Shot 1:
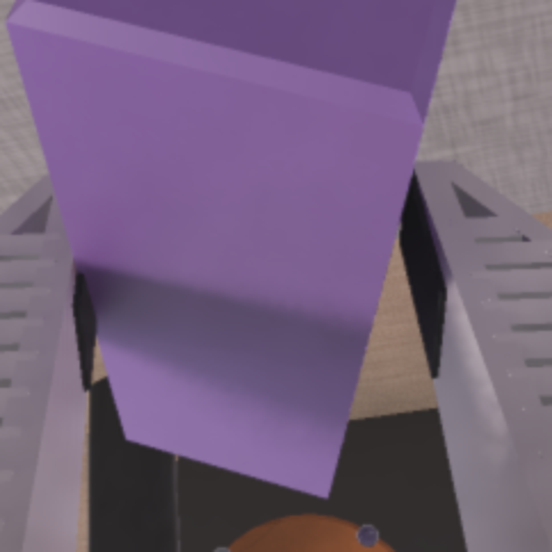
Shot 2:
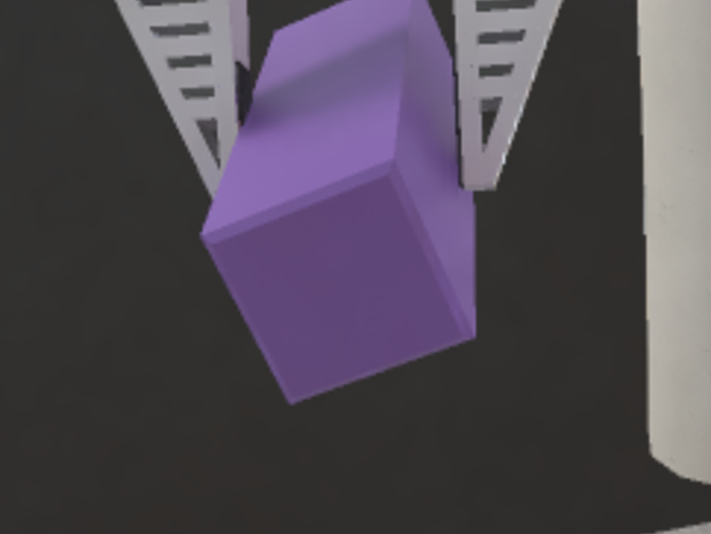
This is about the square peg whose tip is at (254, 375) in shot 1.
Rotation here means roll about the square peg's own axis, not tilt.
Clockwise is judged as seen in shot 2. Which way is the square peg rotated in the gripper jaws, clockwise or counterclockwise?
Counterclockwise
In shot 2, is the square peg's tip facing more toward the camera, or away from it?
Toward
